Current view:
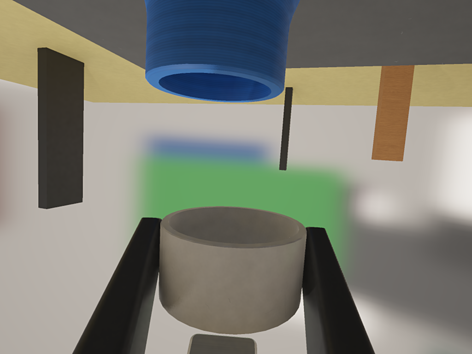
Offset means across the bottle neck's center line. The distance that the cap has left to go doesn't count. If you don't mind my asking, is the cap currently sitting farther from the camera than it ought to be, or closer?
farther

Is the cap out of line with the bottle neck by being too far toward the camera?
No

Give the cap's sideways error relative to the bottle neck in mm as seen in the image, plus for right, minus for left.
+8.3 mm

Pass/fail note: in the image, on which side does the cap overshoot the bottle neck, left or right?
Right
